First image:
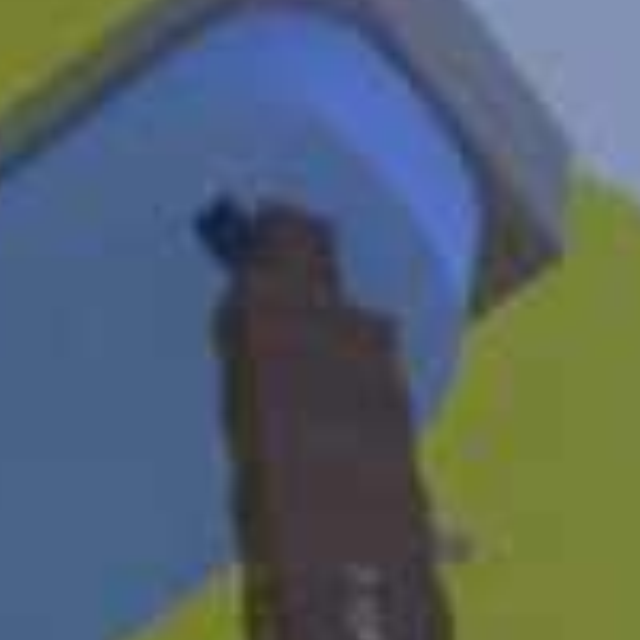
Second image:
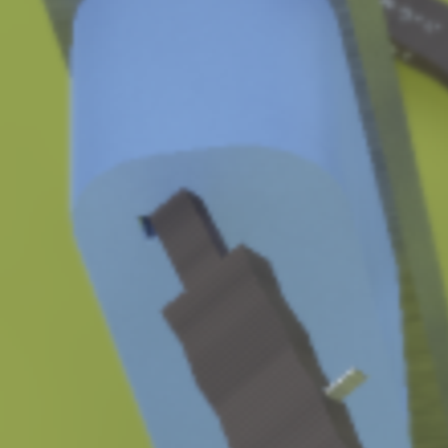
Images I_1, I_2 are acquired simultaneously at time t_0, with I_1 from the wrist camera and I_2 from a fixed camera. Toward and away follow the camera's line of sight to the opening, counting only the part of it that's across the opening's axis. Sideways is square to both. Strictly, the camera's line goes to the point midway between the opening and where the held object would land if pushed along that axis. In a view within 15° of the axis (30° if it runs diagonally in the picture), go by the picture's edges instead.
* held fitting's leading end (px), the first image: (289, 225)
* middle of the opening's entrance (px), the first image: (234, 242)
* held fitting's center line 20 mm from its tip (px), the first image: (323, 457)
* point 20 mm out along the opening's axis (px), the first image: (183, 362)
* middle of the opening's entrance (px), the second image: (172, 225)
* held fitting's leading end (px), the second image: (174, 206)
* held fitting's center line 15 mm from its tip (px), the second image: (245, 345)
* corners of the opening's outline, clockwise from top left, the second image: (140, 217), (196, 210), (203, 233), (148, 240)
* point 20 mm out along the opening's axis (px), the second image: (176, 428)
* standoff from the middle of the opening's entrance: 0.8 mm
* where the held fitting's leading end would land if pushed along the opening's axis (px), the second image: (174, 198)
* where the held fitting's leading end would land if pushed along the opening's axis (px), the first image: (291, 221)
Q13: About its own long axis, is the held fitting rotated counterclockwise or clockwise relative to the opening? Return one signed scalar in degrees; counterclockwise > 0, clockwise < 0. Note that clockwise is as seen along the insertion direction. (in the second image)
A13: 28
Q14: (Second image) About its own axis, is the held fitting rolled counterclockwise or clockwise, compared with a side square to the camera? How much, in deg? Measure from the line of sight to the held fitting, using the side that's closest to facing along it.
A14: Unclear from this view: probably between 19° counterclockwise and 49° counterclockwise. I'd look again from closer, or from another side.
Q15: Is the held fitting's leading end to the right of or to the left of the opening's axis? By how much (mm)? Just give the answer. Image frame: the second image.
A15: 0.2 mm right
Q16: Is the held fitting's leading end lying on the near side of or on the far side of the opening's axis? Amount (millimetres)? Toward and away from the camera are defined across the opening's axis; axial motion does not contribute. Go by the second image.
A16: 3.1 mm to the near side
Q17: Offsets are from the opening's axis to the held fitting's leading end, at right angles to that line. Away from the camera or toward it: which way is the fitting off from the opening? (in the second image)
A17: toward
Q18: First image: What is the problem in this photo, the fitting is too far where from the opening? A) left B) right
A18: B
